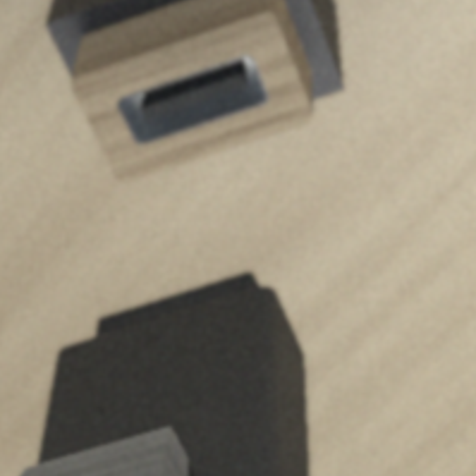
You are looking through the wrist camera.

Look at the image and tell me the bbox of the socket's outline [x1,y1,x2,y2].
[117, 55, 268, 144]
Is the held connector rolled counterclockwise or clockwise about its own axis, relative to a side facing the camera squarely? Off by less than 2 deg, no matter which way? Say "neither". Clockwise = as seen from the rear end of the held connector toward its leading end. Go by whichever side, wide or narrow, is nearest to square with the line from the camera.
Counterclockwise
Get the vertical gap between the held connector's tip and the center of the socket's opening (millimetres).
41.1
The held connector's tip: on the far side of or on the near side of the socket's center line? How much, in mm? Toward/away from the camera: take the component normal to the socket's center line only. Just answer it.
1.9 mm to the far side
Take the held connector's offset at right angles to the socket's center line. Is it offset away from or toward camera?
Away
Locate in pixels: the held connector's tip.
(184, 315)
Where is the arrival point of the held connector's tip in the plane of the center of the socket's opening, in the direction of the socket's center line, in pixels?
(200, 116)
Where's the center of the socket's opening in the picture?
(192, 101)
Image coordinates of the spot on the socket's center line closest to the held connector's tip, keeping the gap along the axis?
(174, 298)
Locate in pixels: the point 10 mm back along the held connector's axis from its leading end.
(179, 378)
